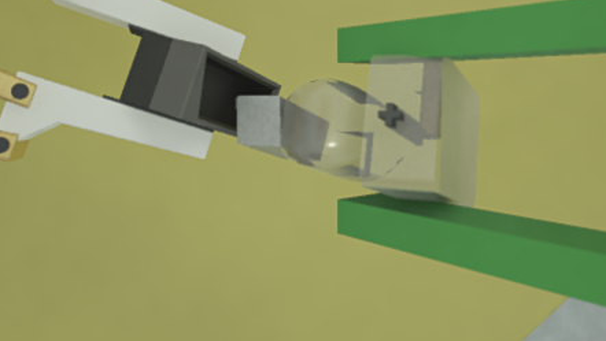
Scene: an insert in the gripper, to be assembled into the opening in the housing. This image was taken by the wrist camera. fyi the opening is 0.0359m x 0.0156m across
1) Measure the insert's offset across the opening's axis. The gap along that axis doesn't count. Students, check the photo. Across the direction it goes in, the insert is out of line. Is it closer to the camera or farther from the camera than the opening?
Farther
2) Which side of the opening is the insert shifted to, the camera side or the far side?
The far side, 2.8 mm.
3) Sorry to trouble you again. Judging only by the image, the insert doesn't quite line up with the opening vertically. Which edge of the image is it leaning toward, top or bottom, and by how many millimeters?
Bottom, 6.6 mm
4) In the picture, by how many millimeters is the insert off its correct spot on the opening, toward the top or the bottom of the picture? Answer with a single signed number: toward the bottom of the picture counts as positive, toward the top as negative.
+6.6 mm
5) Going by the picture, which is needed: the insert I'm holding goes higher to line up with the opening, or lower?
higher
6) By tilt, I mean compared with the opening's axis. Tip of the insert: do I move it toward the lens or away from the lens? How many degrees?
Away from the lens, 2°
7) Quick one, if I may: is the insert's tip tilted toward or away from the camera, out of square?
Toward
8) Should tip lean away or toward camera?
away
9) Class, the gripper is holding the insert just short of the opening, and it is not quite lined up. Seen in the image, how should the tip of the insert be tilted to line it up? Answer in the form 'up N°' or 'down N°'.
up 12°
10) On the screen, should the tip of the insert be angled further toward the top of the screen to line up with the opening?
Yes
